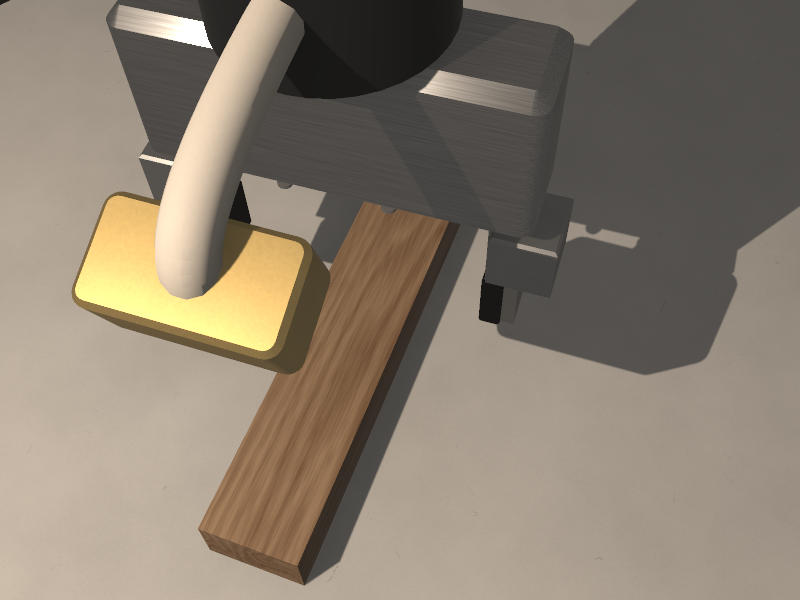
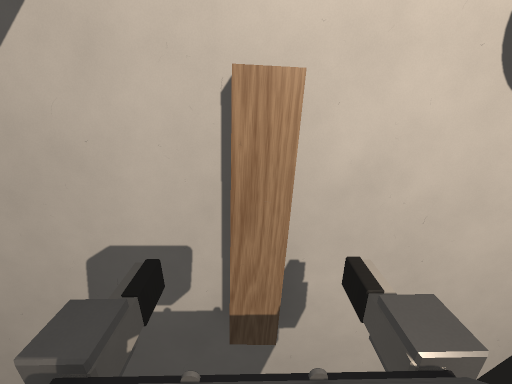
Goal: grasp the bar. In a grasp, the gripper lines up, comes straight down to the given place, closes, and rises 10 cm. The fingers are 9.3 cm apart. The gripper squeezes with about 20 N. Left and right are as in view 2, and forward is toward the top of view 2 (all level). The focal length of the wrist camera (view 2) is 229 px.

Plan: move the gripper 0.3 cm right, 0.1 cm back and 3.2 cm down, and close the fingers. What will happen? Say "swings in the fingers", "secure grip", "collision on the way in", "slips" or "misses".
misses

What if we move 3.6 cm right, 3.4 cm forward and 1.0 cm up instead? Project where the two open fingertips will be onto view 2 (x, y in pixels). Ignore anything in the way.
(227, 224) and (445, 221)

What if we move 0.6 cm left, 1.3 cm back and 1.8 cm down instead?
(166, 270) and (319, 268)

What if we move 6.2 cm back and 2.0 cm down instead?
(186, 326) and (320, 323)

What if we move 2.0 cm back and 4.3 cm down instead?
(188, 255) and (317, 253)

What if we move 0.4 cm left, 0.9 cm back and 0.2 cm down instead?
(158, 284) and (331, 282)

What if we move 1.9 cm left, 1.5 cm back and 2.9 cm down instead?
(153, 262) and (295, 260)

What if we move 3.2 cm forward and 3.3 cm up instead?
(111, 262) and (391, 258)
